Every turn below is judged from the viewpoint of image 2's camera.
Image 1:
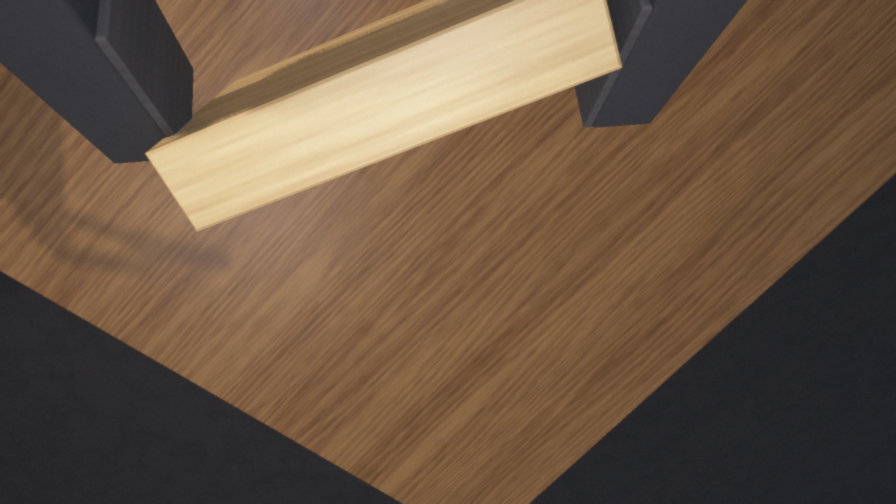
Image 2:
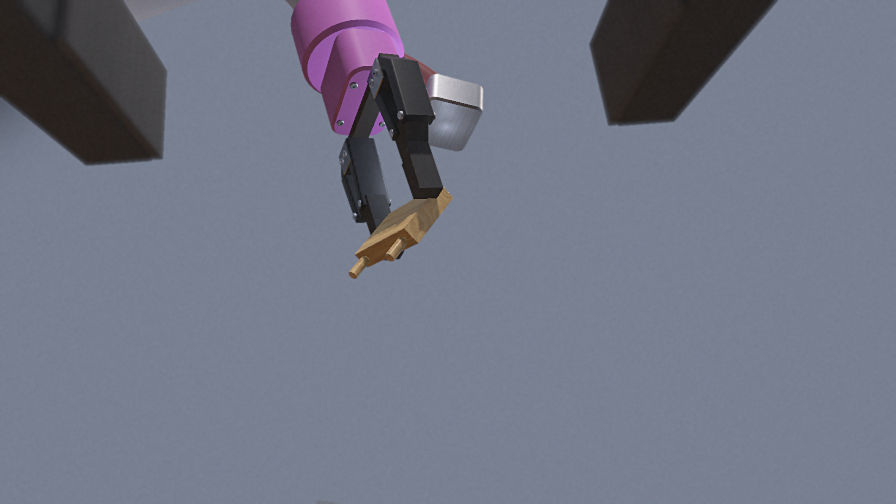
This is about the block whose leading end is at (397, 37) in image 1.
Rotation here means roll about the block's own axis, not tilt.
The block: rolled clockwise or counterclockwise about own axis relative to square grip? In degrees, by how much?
clockwise, 18.9 degrees
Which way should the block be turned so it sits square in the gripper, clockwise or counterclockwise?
counterclockwise
